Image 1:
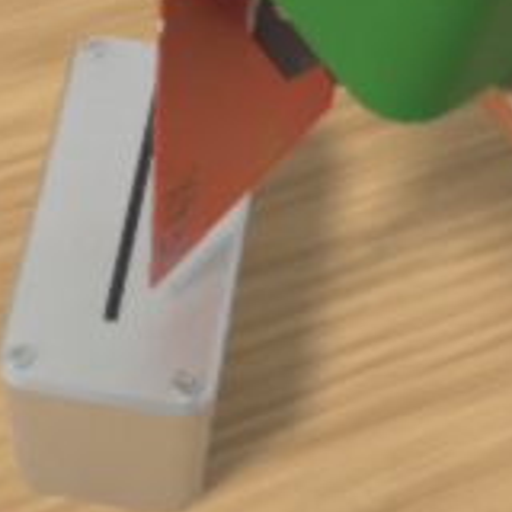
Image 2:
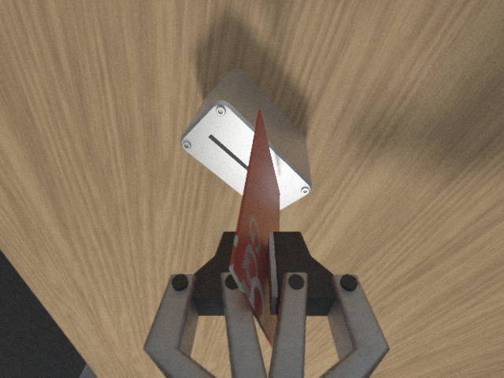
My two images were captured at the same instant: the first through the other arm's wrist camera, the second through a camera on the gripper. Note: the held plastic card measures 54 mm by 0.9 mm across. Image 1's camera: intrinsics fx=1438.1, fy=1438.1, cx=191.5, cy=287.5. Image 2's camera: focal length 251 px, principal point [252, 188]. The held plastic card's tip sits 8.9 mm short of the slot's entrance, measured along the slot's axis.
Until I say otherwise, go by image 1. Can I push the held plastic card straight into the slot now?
Not yet. Roll the held plastic card 30.7° anticlockwise, as seen from its rear end. Shift the held plastic card 21 mm to the left and 3 mm further from the camera. Then slide it straight in.
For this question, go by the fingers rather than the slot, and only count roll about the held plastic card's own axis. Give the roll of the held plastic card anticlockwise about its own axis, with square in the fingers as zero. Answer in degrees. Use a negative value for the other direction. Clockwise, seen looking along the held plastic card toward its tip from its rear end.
14.3
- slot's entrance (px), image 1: [137, 196]
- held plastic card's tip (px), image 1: [243, 194]
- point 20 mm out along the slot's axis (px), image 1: [137, 140]
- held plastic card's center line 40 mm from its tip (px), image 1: [261, 71]
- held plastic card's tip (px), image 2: [270, 156]
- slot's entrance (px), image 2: [244, 166]
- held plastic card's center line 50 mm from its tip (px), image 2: [265, 226]
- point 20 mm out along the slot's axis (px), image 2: [240, 187]
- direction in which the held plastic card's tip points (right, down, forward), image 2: [0.10, -0.65, 0.76]
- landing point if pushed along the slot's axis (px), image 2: [271, 147]
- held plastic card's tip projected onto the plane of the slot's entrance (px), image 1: [240, 217]
